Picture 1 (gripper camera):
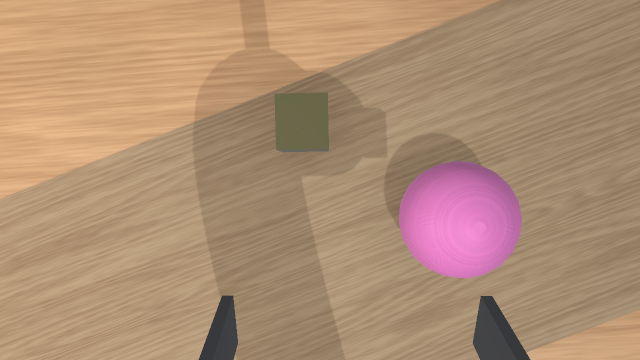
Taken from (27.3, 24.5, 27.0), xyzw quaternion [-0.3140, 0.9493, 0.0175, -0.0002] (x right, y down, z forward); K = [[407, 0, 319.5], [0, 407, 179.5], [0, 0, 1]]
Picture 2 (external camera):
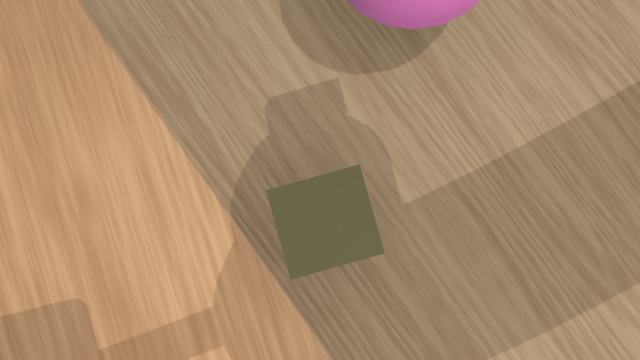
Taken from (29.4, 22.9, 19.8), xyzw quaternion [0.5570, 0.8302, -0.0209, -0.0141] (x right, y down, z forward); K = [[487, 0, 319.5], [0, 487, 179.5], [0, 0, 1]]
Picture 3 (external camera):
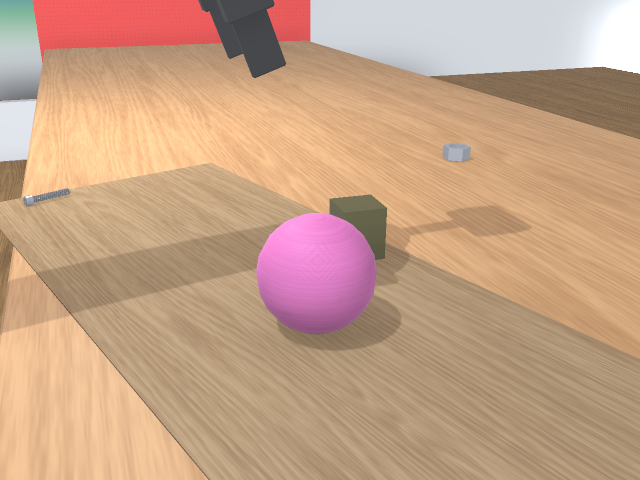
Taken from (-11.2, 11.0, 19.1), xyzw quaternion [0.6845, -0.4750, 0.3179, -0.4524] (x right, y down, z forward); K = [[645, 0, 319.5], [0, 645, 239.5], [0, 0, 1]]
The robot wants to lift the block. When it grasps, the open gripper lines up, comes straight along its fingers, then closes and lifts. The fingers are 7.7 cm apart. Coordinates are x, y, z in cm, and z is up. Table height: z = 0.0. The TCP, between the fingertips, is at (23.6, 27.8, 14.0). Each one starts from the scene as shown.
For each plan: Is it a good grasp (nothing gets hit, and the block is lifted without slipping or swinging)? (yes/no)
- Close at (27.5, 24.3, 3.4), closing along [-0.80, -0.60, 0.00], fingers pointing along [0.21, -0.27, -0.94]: no
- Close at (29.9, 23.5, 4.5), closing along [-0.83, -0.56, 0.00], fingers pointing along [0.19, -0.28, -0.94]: no
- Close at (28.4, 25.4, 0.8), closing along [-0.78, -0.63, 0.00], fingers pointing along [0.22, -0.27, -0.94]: no
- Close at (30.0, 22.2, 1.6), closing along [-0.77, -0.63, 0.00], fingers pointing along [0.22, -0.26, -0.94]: yes
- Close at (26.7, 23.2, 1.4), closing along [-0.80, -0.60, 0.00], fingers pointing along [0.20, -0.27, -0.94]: no
